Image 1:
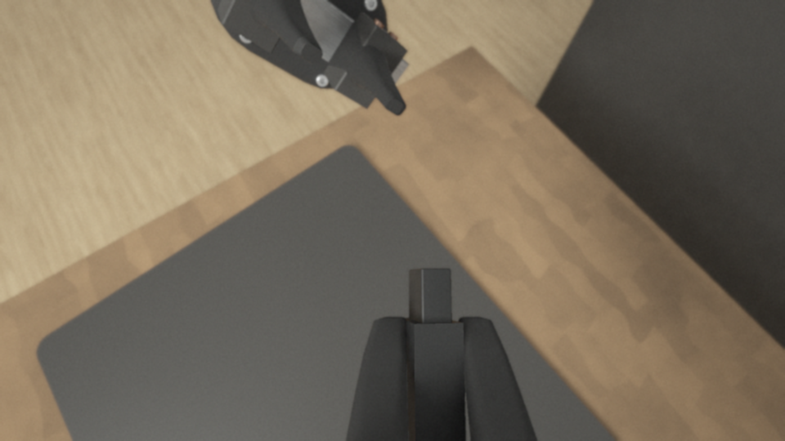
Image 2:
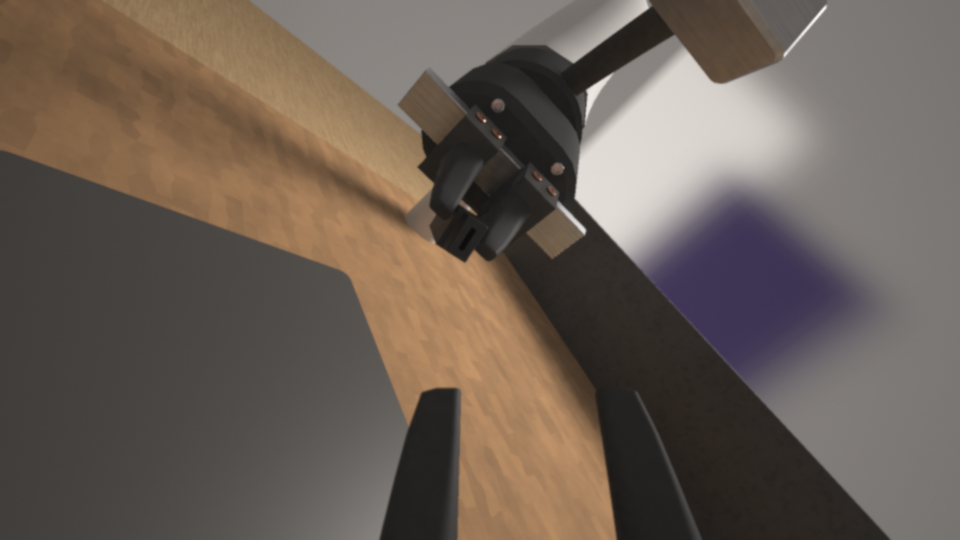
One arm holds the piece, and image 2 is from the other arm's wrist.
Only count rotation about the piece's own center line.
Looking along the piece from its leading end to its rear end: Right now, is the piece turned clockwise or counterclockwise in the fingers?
Counterclockwise
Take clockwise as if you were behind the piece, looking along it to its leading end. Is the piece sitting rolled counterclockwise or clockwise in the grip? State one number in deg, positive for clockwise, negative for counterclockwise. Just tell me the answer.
11
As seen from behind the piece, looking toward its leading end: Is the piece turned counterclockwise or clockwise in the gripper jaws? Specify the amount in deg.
Clockwise, 11 degrees
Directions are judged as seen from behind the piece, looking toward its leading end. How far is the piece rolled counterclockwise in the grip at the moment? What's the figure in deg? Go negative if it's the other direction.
-11
